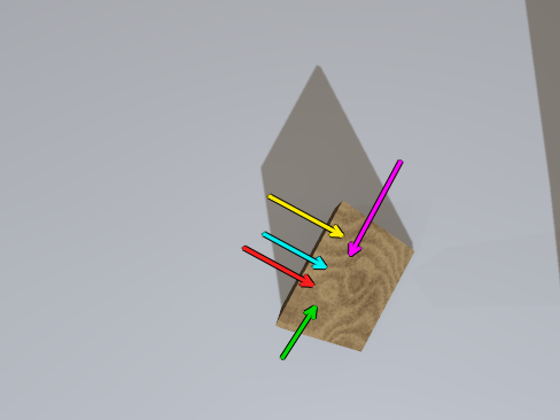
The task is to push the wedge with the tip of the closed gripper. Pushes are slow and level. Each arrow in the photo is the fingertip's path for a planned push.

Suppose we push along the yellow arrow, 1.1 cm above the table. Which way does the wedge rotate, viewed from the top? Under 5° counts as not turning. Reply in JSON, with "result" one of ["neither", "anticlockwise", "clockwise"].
{"result": "clockwise"}
